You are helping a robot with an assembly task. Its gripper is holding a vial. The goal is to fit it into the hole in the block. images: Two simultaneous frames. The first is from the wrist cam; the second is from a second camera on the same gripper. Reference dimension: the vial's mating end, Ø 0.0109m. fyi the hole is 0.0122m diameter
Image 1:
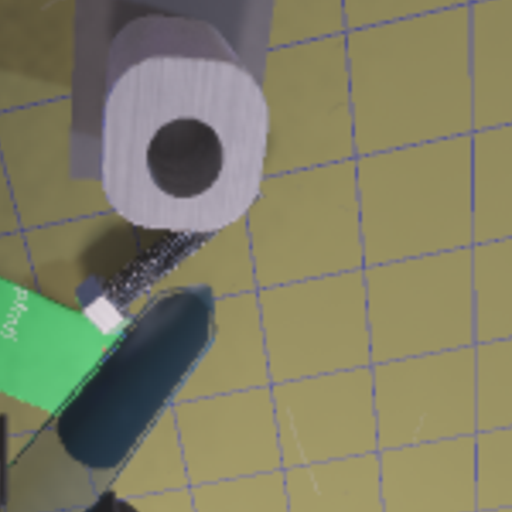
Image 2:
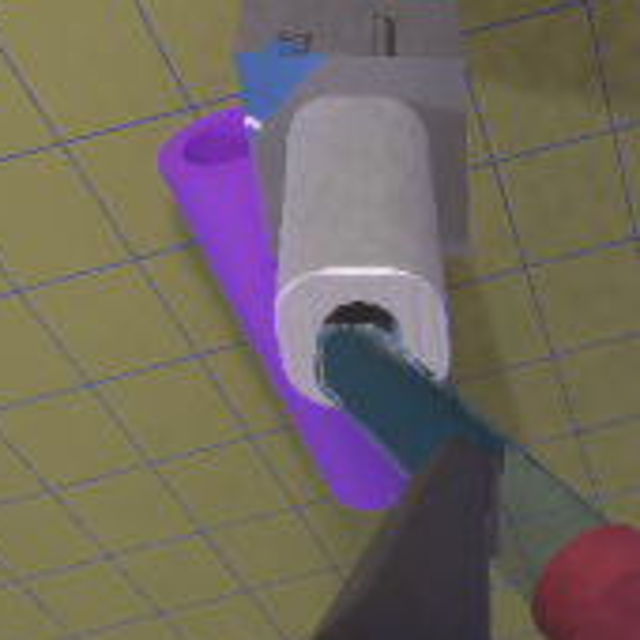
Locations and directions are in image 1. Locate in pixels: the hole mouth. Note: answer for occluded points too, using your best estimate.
[185, 158]
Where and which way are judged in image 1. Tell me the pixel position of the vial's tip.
[205, 291]
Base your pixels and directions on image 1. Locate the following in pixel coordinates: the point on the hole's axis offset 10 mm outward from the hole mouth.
[188, 174]
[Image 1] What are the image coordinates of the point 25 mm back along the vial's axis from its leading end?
[135, 381]
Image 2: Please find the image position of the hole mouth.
[361, 335]
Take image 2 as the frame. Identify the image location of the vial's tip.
[326, 336]
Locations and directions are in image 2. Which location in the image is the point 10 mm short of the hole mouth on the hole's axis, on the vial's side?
[362, 376]
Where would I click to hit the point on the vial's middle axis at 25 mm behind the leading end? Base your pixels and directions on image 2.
[412, 416]
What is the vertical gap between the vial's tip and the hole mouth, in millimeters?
20.0
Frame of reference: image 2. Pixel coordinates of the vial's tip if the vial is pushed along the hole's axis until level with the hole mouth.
[328, 253]
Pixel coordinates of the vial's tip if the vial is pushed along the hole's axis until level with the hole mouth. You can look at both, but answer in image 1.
[195, 249]
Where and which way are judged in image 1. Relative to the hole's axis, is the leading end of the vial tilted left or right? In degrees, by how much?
27° right
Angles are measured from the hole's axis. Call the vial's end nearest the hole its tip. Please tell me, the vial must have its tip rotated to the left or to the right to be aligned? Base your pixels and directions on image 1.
To the left.
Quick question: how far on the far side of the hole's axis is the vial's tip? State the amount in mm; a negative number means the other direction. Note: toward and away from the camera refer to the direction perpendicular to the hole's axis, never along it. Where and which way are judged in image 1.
14.4
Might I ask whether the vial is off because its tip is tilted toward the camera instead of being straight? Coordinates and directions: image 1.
Yes
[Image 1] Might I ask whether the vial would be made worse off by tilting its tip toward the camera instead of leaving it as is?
Yes
